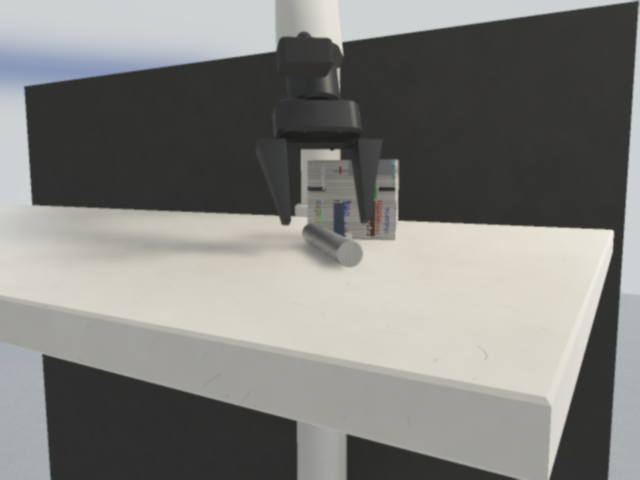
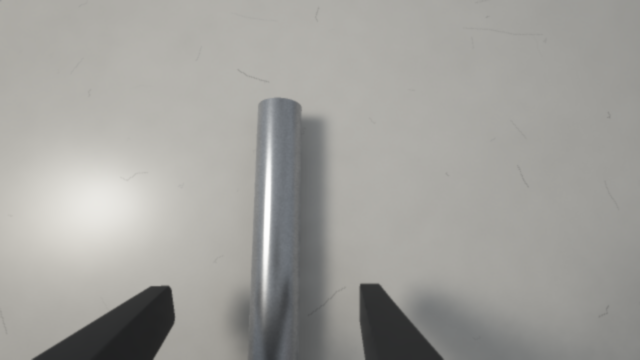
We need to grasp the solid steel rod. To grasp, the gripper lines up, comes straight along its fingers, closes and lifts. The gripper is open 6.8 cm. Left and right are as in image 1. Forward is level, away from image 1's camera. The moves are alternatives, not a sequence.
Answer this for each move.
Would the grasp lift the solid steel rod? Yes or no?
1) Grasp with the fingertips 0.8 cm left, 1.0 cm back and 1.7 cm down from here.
Yes
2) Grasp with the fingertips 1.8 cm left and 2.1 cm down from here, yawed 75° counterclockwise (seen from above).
No
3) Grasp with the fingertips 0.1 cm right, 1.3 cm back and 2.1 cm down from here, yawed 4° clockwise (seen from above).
Yes
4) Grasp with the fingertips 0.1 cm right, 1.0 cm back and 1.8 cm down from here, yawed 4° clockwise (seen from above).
Yes
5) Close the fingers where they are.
No
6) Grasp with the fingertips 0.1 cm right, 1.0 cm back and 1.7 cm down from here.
Yes
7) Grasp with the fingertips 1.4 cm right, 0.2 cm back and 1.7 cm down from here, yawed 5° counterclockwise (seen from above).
Yes
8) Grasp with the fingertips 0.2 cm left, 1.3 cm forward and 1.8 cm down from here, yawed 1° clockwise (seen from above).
Yes
